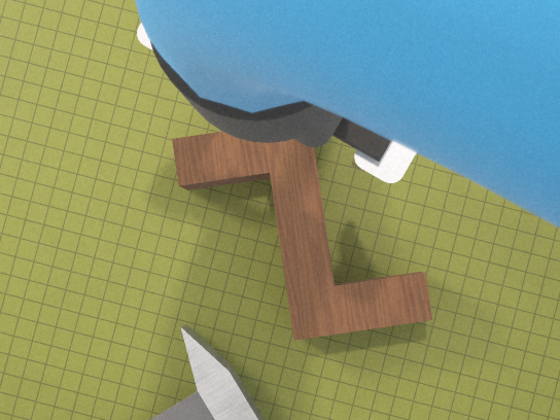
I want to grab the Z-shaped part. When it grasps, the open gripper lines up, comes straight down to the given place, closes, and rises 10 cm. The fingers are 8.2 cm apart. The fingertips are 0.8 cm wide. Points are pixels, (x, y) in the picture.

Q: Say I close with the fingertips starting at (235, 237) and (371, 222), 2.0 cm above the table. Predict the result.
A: It's held firmly, and lifts cleanly.
